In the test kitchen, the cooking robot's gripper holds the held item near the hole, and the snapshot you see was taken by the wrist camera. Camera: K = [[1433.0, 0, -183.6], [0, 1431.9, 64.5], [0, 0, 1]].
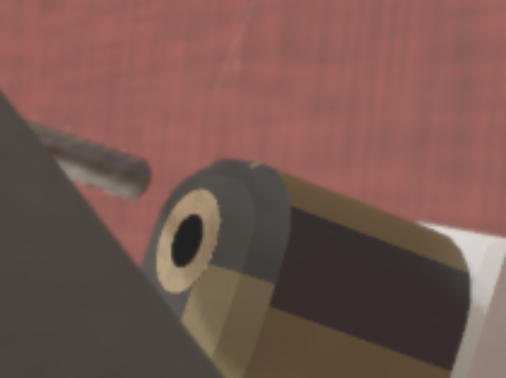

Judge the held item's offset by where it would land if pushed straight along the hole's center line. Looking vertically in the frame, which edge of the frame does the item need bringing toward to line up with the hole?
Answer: The bottom edge

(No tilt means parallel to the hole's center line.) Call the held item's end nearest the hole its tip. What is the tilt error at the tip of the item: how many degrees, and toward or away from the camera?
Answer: 4° toward the camera

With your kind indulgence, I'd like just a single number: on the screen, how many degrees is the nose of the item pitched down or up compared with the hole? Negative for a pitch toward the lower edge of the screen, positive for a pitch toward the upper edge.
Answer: +2°

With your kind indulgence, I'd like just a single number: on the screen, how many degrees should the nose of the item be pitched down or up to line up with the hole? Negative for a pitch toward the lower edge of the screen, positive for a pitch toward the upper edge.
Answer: -2°

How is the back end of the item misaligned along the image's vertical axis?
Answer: Tilted down

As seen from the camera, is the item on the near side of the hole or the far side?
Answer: far

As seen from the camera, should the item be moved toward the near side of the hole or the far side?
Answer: near

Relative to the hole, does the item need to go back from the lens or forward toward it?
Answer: Forward toward the lens, 8.8 mm.
